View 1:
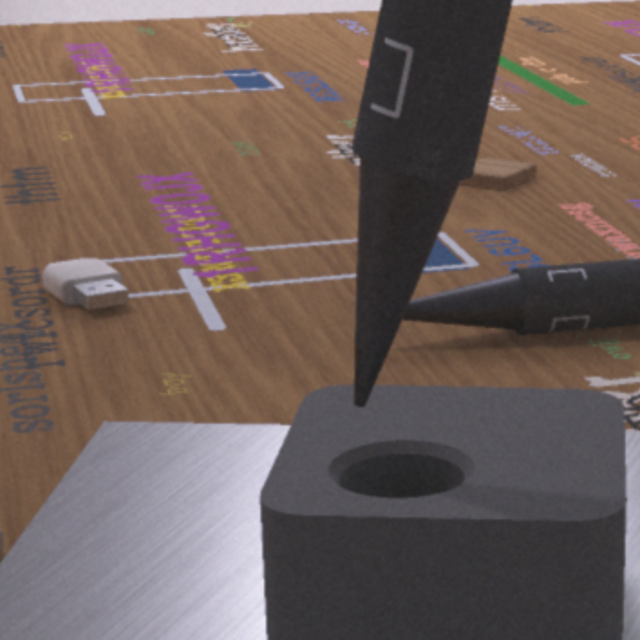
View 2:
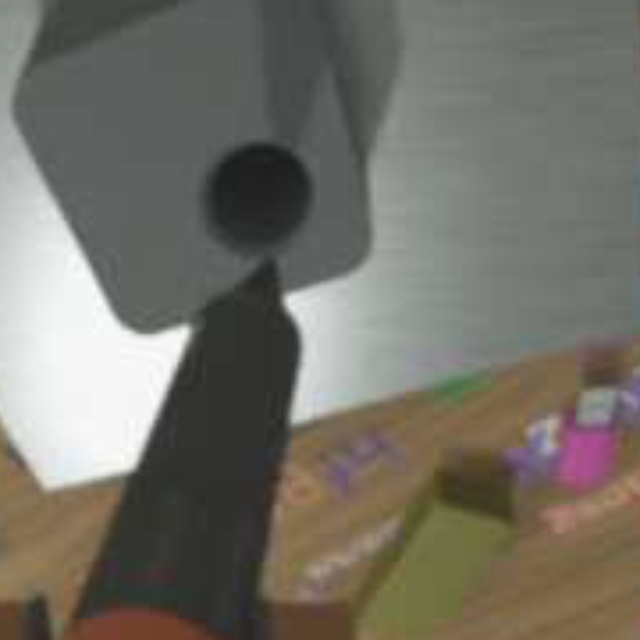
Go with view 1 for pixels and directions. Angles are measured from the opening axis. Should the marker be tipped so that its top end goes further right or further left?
left
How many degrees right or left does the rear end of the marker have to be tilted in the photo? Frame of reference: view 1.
13° left.
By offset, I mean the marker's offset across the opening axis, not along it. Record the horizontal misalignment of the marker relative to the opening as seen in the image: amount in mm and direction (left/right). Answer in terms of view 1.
6.4 mm left
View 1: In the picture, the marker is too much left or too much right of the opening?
Too much left
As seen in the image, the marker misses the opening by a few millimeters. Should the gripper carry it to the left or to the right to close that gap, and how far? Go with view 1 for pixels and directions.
To the right, 6.4 mm
